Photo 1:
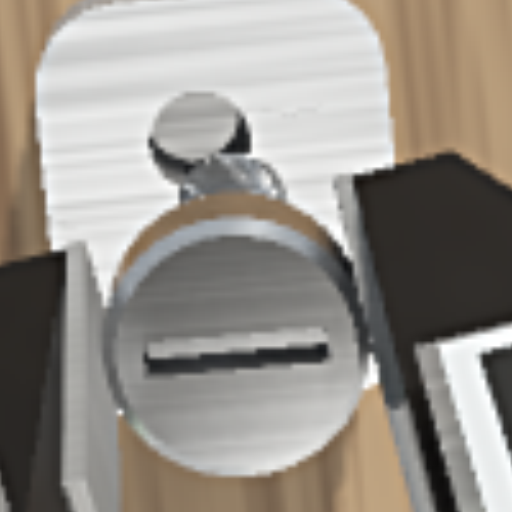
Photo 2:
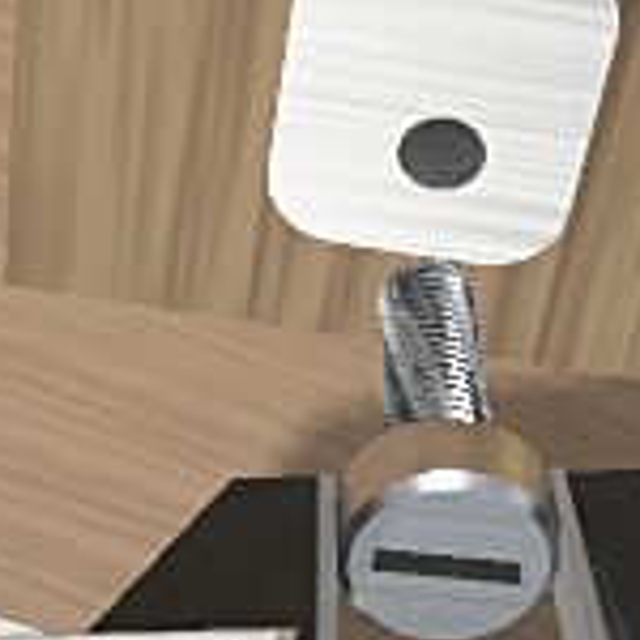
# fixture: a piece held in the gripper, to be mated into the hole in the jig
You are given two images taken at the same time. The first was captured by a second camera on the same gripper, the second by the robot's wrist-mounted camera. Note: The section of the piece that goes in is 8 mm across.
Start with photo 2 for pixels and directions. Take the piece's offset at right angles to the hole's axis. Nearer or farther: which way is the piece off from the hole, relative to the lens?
Nearer

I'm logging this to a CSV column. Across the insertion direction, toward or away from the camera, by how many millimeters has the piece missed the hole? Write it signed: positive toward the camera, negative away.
2

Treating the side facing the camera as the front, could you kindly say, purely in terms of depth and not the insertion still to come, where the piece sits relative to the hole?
In front of it

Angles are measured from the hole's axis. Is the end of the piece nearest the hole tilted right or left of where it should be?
left

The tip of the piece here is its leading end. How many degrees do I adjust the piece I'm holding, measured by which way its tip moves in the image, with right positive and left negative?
4.0°

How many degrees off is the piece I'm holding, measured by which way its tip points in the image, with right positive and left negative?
-4.0°

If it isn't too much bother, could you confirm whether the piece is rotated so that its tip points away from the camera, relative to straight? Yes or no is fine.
Yes

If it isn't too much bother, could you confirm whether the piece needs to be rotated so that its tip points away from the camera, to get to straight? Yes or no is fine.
No

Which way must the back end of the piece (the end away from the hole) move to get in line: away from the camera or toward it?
Away from the camera

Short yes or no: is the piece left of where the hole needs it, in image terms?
Yes
